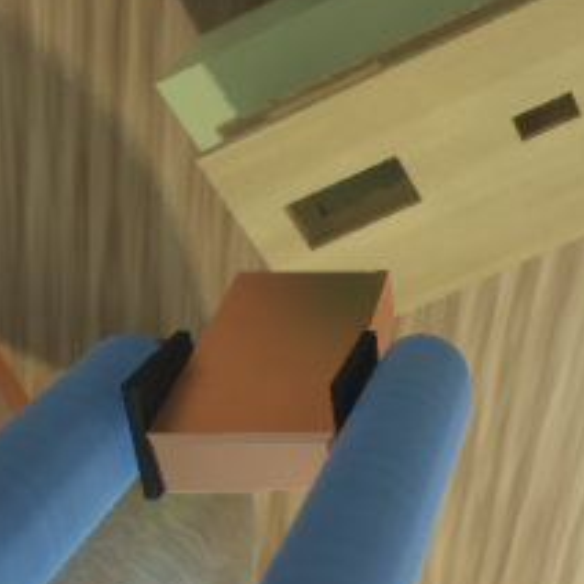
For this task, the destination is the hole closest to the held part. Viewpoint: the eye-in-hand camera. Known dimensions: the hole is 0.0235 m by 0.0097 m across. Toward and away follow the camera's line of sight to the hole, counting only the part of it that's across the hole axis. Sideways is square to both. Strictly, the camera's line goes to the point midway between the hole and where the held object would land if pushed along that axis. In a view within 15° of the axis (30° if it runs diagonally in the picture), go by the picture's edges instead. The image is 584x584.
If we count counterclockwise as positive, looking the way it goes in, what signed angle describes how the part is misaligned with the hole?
-23.6°
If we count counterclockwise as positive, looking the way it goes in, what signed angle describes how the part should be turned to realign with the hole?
23.6°
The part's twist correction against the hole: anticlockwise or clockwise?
The twist correction is anticlockwise.
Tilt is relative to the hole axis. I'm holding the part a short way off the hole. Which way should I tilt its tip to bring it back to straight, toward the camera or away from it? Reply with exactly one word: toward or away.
away
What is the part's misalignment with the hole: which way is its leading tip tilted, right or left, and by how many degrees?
Right, 1.6 degrees
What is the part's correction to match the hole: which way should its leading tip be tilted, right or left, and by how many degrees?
Left, 1.6 degrees
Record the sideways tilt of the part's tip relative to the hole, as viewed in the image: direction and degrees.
Right, 1.6°
